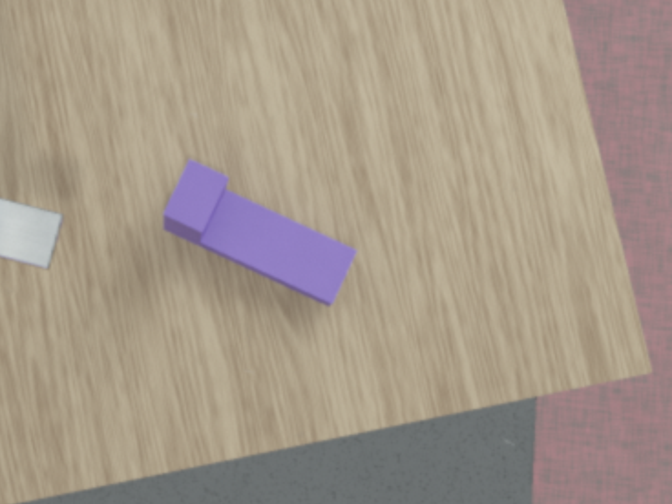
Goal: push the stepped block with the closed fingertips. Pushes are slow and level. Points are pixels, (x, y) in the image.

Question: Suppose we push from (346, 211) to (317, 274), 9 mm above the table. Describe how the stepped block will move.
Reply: It slides, and turns clockwise by about 25° (seen from above).
